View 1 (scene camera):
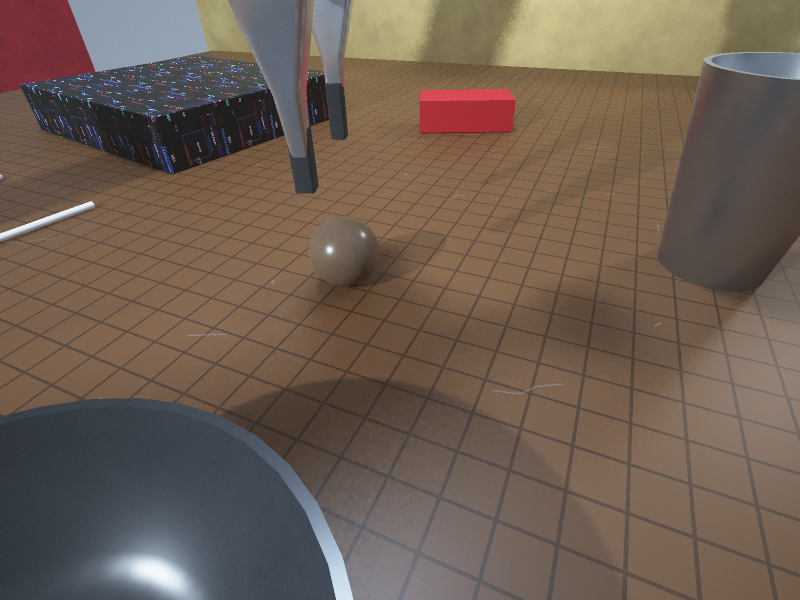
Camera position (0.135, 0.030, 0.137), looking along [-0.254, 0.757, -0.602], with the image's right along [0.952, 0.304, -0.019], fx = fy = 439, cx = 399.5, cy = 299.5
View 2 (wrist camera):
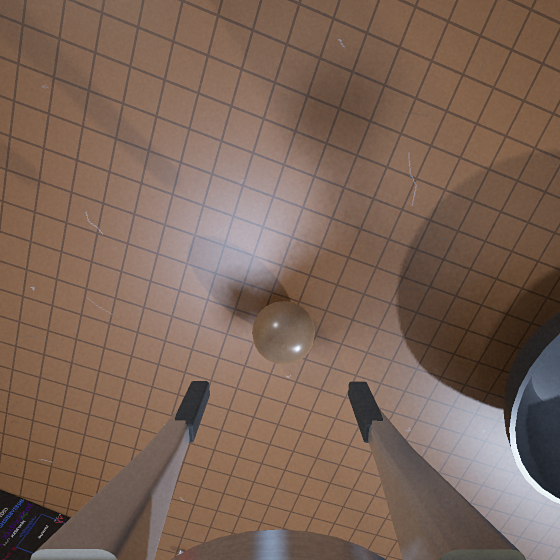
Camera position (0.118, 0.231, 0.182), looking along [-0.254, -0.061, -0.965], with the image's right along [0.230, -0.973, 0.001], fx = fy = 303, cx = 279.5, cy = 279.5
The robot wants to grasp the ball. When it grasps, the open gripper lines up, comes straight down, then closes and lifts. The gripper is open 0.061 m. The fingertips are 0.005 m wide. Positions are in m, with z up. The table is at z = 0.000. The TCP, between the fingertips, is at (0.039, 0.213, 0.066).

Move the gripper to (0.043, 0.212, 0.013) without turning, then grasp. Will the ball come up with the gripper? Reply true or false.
true

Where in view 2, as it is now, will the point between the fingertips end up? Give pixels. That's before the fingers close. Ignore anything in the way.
(281, 331)

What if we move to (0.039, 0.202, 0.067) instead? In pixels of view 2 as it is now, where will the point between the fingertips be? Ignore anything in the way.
(303, 394)

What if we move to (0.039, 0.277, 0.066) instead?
(132, 358)
